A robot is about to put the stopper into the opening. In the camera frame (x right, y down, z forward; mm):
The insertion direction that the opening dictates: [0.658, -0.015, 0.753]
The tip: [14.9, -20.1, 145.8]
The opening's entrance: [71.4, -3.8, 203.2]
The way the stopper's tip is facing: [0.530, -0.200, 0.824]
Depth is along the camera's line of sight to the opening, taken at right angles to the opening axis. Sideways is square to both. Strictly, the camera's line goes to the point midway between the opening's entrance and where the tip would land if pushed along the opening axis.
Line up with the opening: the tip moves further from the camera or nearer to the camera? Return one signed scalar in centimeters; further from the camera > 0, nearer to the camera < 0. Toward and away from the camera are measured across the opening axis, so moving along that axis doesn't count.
-0.69

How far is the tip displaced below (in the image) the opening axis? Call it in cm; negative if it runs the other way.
-1.68

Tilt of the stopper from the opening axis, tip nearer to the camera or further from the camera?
Further

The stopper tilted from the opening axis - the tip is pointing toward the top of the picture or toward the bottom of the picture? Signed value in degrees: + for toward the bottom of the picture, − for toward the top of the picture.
-10
